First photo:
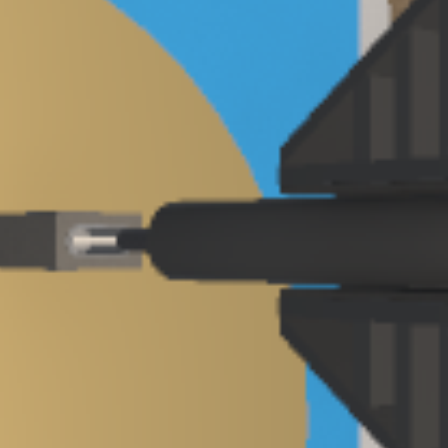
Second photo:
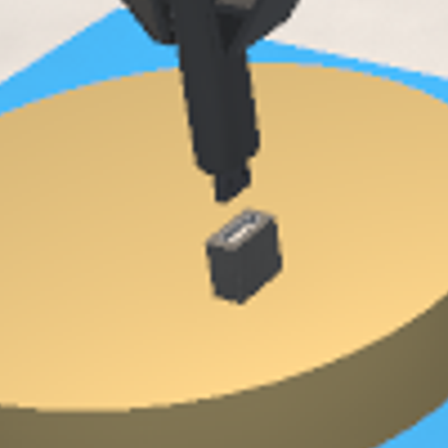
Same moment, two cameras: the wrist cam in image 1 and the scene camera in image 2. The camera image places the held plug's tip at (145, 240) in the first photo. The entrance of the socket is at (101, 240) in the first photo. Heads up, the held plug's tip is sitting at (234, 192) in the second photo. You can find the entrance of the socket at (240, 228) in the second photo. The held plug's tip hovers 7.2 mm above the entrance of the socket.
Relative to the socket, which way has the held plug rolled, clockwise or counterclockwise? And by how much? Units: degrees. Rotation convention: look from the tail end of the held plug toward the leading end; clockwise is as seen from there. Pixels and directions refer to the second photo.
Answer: 0°
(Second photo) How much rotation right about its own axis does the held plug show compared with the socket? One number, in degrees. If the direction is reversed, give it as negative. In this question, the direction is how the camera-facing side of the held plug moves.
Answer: 0
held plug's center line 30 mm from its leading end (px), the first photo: (360, 241)
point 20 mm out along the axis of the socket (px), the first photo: (228, 240)
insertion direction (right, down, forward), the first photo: [-0.74, 0.00, 0.67]
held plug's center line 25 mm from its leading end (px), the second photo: (214, 63)
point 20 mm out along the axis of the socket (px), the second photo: (224, 127)
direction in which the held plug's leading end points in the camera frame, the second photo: [0.03, 0.89, 0.46]
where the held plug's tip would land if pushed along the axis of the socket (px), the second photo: (239, 228)
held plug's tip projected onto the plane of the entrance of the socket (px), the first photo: (101, 240)
